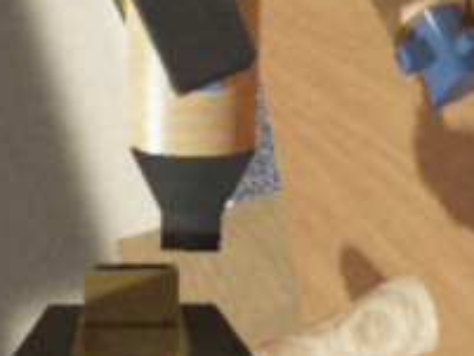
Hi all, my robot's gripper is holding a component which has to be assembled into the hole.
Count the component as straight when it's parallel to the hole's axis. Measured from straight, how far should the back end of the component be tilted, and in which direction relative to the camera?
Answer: 16°, away from the camera
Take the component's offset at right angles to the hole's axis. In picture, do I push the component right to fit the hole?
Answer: No
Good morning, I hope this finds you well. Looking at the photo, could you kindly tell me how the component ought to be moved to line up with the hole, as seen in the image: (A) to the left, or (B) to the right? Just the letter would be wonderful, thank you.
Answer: A
